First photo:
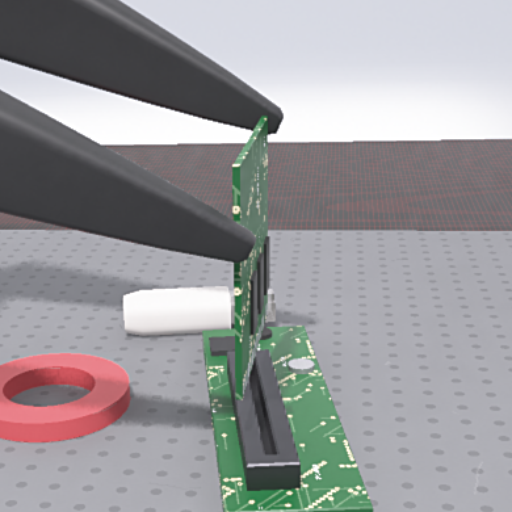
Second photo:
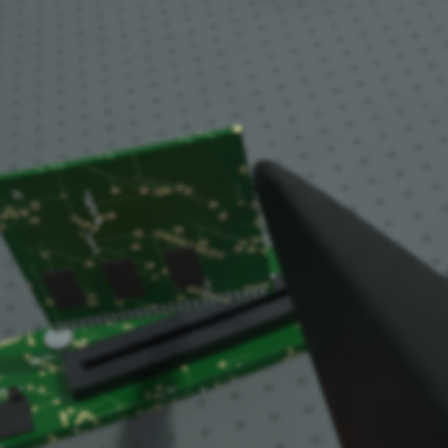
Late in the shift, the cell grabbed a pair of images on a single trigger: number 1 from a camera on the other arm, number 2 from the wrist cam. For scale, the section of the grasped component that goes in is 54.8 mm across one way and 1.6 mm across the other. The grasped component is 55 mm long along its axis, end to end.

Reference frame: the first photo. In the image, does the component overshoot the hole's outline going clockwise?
Yes.
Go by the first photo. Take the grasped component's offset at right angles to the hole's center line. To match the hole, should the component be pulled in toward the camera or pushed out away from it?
Pulled in
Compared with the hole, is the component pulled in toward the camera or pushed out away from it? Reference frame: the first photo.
Pushed out
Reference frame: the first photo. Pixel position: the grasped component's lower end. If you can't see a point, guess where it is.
[253, 352]
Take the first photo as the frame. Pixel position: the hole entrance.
[259, 400]
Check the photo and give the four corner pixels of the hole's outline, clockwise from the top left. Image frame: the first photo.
[244, 356], [254, 356], [277, 453], [265, 454]
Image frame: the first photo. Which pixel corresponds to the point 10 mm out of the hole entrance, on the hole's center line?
[259, 365]
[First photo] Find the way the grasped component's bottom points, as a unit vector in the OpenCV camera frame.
[0.05, 0.90, 0.43]
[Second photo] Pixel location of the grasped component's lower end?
[162, 312]
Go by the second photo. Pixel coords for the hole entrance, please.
[186, 328]
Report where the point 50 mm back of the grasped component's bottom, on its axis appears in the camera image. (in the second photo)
[110, 172]
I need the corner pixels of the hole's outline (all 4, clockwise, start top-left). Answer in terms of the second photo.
[80, 361], [287, 285], [291, 293], [83, 369]
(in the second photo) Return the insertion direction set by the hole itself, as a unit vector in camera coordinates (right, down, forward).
[0.25, 0.78, 0.58]
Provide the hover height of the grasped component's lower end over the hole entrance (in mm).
11.6 mm
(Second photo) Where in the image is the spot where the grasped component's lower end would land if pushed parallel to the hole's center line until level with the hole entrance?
[172, 337]
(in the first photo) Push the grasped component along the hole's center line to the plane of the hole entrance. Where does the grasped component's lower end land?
[253, 393]
